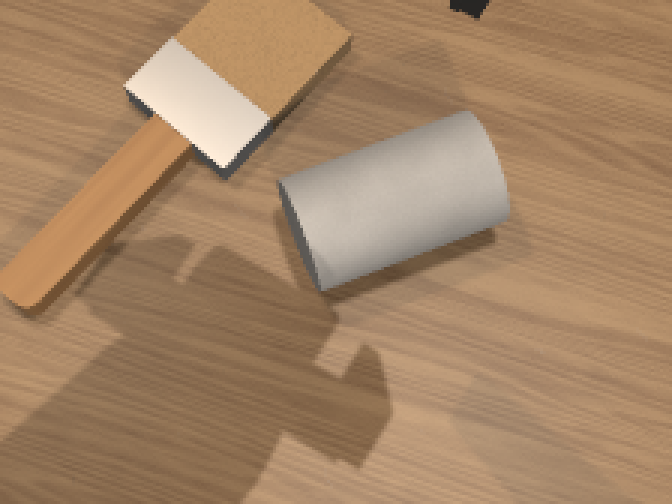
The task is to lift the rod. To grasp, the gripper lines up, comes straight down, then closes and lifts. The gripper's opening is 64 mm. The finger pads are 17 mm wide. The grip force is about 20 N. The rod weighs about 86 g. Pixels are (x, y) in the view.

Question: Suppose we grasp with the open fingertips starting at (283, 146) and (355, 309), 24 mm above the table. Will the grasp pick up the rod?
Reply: Yes
